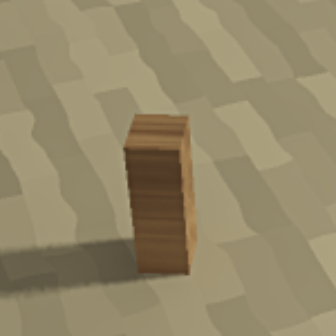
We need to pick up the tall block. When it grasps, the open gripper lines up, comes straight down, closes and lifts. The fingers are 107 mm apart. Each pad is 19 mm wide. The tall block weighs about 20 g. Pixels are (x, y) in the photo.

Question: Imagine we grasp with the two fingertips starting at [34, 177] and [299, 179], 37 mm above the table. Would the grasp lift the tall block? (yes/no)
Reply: yes
